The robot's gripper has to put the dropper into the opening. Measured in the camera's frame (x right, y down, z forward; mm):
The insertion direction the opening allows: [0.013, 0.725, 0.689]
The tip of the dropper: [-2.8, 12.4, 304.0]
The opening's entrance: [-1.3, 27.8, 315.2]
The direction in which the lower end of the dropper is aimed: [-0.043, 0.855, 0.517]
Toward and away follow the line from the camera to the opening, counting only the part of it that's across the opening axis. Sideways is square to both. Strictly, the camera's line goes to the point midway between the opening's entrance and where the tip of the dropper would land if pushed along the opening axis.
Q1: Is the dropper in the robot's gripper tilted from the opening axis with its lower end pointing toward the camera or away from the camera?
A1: toward
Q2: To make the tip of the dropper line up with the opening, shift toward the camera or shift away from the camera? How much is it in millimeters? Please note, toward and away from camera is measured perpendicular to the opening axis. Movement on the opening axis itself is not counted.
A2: toward, 3 mm
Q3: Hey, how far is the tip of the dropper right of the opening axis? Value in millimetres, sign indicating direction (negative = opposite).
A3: -1
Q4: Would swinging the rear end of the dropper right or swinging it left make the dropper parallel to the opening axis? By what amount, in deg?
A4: left, 3 degrees
